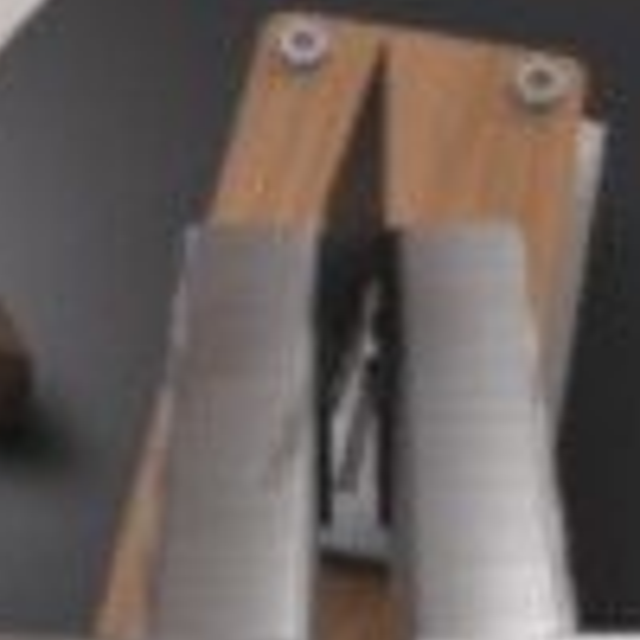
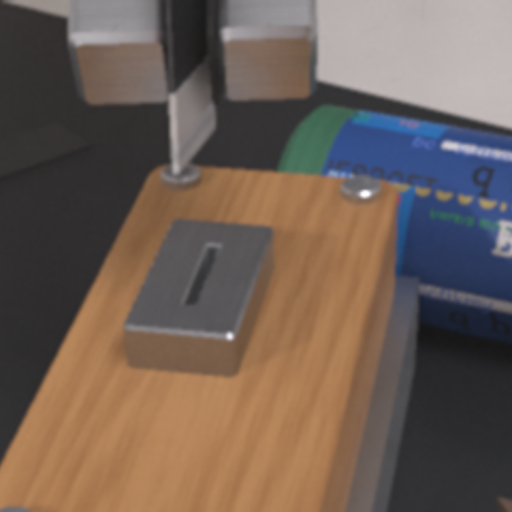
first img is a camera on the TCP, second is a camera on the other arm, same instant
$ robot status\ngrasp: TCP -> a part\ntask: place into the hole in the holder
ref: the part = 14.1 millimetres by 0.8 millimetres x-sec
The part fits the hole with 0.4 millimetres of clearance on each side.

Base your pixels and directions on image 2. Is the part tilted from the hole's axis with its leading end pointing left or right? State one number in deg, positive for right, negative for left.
-1

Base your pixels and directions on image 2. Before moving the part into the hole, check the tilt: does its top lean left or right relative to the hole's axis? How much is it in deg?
1° right

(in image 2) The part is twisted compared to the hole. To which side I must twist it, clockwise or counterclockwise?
Counterclockwise

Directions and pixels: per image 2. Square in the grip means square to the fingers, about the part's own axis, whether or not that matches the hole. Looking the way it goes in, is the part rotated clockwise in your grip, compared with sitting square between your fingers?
Yes

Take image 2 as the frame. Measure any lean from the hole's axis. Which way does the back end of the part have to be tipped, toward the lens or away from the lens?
Toward the lens

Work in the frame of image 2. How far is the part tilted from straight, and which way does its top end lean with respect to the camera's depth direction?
3 degrees, top end away from the camera

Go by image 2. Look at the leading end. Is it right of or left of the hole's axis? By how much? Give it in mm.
0.1 mm left
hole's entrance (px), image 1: (360, 423)
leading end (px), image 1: (360, 347)
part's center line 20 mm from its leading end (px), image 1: (358, 256)
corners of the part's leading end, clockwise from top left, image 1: (379, 280), (387, 282), (341, 416), (333, 414)
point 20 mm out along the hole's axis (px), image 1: (360, 339)
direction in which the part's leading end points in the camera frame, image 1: [0.02, 0.56, 0.83]
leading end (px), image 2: (194, 150)
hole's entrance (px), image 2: (201, 273)
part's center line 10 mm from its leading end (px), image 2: (191, 72)
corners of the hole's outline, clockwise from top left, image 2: (207, 244), (219, 245), (195, 304), (183, 303)
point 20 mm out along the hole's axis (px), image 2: (194, 133)
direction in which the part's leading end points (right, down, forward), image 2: [0.01, 0.79, 0.61]
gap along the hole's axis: 17.9 mm
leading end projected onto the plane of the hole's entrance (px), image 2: (201, 274)
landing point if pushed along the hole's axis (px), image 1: (360, 421)
